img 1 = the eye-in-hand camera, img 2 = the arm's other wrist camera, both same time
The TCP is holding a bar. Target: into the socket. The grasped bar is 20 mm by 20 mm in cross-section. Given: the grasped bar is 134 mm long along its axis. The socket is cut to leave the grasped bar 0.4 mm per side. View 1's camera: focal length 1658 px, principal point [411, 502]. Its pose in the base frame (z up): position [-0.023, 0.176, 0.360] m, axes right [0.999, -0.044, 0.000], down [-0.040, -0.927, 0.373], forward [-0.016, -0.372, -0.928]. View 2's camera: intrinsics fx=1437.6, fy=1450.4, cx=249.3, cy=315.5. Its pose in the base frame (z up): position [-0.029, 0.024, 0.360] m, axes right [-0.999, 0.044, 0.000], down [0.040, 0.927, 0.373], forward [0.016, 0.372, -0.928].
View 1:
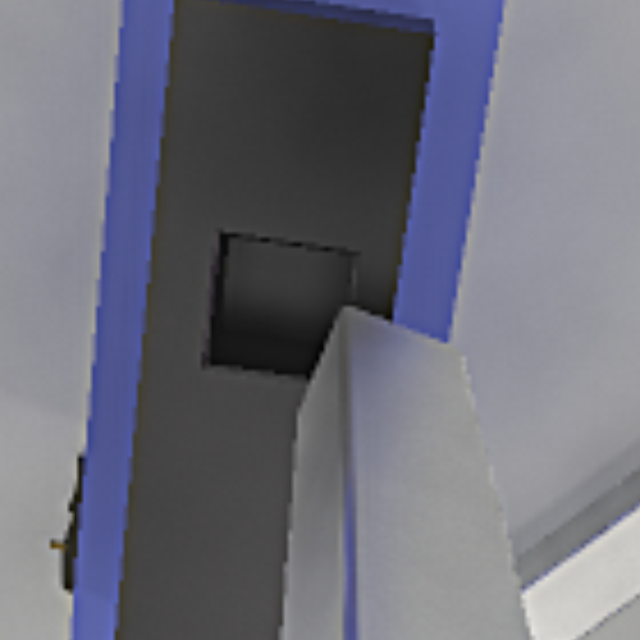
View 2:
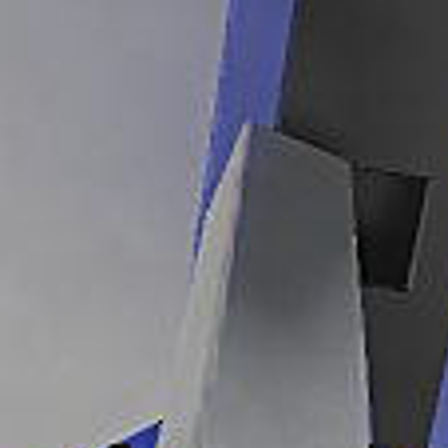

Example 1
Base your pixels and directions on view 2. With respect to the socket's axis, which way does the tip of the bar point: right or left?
right

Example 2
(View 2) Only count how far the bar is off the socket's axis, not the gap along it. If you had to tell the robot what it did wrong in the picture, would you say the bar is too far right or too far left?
I'd say it's too far left.

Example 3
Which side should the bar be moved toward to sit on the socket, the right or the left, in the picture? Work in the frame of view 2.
right

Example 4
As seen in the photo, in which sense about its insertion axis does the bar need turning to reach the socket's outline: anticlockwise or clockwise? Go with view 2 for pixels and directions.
anticlockwise

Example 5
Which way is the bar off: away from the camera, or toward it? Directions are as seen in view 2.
toward

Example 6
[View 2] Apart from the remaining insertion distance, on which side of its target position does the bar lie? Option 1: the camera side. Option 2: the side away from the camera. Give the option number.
1
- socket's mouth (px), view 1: [279, 311]
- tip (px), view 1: [379, 386]
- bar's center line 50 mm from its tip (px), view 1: [388, 505]
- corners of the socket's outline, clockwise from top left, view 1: [219, 236], [354, 256], [336, 384], [205, 365]
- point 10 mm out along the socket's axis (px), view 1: [274, 329]
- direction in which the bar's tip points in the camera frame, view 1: [-0.04, -0.36, 0.93]
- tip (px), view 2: [277, 192]
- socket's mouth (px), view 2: [362, 228]
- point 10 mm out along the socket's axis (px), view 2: [366, 246]
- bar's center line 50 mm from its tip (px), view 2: [269, 299]
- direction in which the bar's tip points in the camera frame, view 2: [0.04, -0.38, 0.92]
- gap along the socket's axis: 8.6 mm
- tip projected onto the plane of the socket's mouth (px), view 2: [276, 178]
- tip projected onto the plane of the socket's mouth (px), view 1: [380, 369]
